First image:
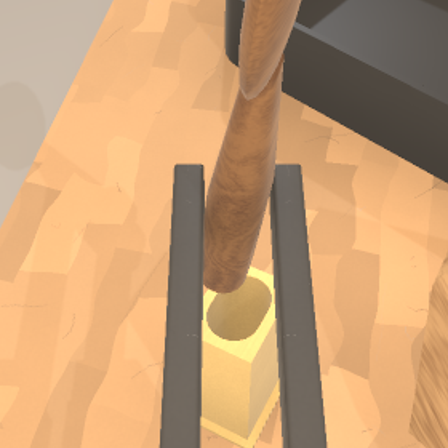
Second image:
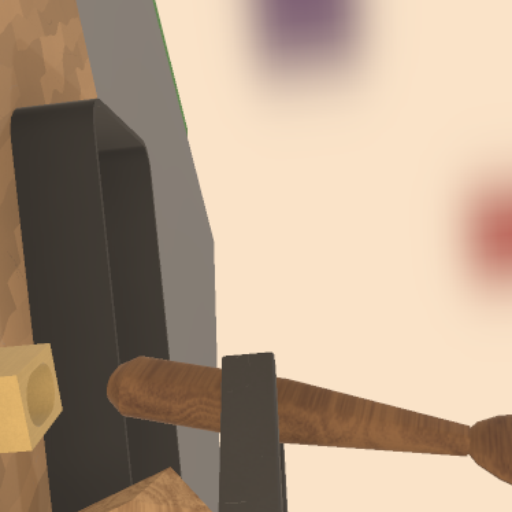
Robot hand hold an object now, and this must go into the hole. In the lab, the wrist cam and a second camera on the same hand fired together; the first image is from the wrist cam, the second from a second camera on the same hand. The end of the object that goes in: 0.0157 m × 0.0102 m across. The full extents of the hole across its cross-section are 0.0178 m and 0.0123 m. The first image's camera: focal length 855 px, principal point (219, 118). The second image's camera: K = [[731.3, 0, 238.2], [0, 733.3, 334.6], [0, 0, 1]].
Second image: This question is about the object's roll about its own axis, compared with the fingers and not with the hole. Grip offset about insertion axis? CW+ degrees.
+18°
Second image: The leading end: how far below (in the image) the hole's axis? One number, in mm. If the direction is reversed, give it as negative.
-1.1
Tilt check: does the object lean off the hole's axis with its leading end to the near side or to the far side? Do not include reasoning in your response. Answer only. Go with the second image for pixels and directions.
far side
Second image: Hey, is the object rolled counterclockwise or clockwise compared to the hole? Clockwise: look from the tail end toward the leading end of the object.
counterclockwise
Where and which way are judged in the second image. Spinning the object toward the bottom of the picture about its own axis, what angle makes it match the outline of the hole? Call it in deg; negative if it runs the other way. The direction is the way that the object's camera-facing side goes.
-11
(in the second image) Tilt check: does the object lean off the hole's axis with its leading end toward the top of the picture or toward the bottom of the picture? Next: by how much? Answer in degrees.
up, 13°
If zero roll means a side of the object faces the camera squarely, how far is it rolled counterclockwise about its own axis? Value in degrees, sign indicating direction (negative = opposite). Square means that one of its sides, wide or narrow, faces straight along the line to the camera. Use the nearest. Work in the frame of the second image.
34
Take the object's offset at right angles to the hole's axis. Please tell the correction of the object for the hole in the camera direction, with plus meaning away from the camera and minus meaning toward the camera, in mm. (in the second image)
+3.4 mm
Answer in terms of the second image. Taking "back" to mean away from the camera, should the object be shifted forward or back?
back
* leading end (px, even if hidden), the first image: (225, 264)
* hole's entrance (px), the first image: (239, 307)
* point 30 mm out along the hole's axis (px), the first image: (241, 223)
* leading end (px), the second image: (115, 382)
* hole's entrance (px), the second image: (41, 394)
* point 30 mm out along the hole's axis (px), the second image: (173, 382)
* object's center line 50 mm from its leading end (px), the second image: (344, 420)
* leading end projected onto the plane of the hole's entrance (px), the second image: (35, 389)
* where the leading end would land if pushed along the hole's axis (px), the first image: (224, 312)
